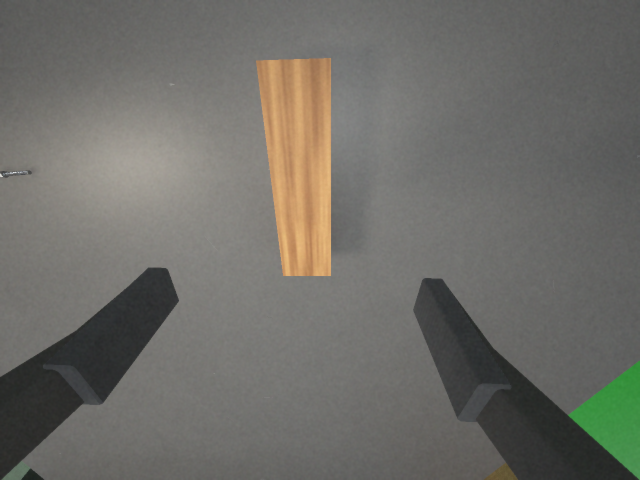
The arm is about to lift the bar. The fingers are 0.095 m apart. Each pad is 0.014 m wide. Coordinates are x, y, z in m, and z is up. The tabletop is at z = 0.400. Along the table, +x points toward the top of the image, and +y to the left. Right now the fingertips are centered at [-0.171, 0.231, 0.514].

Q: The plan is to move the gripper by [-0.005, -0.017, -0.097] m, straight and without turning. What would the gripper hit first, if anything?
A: Nothing

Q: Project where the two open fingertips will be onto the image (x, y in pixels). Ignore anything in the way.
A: [269, 205] and [396, 209]

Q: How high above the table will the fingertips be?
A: 0.017 m
